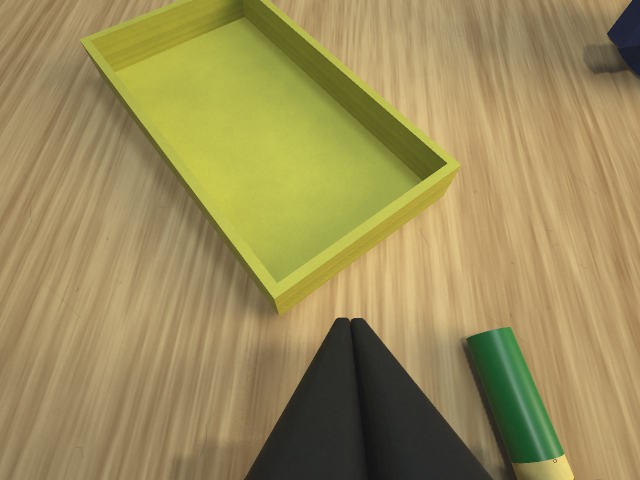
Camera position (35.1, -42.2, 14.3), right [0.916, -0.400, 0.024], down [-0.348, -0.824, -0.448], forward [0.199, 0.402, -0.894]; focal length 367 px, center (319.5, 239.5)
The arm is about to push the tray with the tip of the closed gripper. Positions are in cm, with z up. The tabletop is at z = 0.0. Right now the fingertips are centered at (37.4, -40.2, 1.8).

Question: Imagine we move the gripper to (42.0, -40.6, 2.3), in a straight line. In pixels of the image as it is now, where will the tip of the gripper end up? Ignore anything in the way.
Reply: (475, 286)

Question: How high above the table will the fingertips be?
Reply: 2.3 cm

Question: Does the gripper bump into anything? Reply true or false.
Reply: false

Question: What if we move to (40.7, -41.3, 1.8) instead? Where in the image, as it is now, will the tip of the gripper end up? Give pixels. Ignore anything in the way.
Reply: (450, 324)

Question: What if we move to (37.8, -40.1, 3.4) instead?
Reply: (362, 310)
